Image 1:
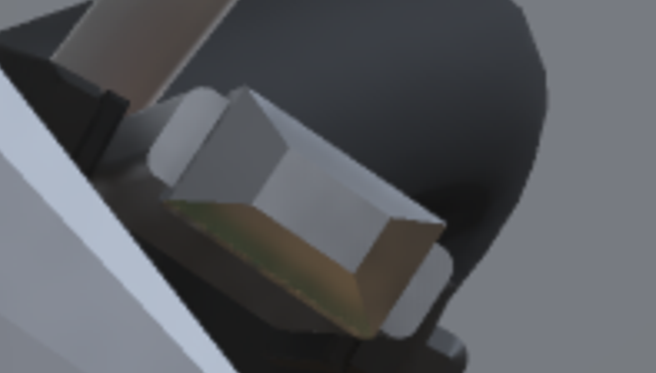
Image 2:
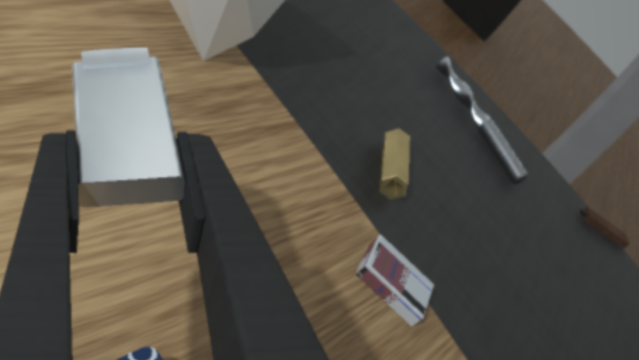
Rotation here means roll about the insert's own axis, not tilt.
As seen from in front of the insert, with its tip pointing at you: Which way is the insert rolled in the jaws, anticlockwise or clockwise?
Clockwise
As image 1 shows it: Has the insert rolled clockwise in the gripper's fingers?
Yes
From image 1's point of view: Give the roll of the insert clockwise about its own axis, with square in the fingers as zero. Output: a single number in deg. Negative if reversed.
5
